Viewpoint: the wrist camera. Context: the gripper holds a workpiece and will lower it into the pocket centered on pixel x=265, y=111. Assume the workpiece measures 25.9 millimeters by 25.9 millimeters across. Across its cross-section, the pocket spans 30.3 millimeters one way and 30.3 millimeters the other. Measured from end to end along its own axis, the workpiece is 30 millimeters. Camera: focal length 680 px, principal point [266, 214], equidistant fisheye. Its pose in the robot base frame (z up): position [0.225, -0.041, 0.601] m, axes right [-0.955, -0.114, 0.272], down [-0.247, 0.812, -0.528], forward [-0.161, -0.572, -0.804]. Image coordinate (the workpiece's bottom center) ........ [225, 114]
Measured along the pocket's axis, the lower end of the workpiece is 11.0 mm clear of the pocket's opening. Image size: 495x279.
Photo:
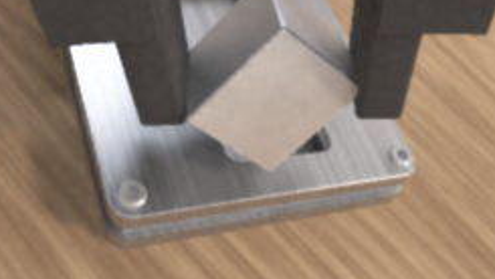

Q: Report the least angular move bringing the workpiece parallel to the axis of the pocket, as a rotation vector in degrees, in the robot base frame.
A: [-17, 26, 0]
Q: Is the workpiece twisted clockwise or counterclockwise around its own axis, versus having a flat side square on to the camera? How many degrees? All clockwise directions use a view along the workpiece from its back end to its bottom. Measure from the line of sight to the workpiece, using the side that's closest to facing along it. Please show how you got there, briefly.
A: Across its bottom, its midline runs from [184, 89] to [262, 138]
Square to the camera, that would run from [188, 77] to [261, 151]
So it's rolled about 31° counterclockwise
Answer: Counterclockwise, 31°
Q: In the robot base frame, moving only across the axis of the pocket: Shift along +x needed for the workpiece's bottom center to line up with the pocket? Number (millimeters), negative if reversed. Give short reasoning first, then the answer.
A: Move right ≈ 9.1 mm, along [-0.99, 0.14, 0.00]
Move farther from the camera ≈ 16.4 mm, along [-0.14, -0.99, 0.00]
x: 9.1 × -0.99 + 16.4 × -0.14 = -11.3 mm
Answer: -11.3
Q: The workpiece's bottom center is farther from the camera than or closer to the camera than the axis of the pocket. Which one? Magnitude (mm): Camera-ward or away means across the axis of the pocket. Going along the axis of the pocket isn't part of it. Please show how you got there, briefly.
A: Bottom at [225, 114], pocket at [265, 111]
Gap along the axis ≈ 11.0 mm
Pushed straight in, it lands at [215, 142]
Its miss has a component of 47.1 px closer to the camera
Scale that way ≈ 2.87 px/mm
Offset = 47.1 / 2.87 = 16.4 mm
Answer: Closer, 16.4 mm
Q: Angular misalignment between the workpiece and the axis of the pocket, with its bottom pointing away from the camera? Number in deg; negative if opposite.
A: -22
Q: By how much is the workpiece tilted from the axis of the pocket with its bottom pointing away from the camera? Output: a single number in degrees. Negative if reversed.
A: -22
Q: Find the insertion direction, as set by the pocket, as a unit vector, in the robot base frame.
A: [0.00, 0.00, -1.00]
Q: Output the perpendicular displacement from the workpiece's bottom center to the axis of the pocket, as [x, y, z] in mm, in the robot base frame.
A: [-11.2, -15.0, 0.0]
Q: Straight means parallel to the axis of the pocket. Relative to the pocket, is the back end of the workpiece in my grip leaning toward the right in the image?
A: Yes
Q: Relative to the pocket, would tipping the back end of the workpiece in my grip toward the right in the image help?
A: No
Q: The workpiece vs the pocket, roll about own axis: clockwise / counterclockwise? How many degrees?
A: Clockwise, 18°
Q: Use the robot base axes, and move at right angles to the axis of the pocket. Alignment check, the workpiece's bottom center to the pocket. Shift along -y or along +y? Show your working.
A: Move right ≈ 9.1 mm, along [-0.99, 0.14, 0.00]
Move farther from the camera ≈ 16.4 mm, along [-0.14, -0.99, 0.00]
y: 9.1 × 0.14 + 16.4 × -0.99 = -15.0 mm
Answer: -y
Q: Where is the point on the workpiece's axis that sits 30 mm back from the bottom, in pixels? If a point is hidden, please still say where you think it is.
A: [314, 29]
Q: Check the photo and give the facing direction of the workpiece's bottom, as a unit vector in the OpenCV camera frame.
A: [-0.68, 0.57, 0.45]
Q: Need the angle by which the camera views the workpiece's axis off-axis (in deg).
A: 66°
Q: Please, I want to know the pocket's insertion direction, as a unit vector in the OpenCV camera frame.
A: [-0.27, 0.53, 0.80]
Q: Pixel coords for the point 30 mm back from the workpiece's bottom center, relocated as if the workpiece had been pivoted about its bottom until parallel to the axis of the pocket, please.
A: [258, 21]
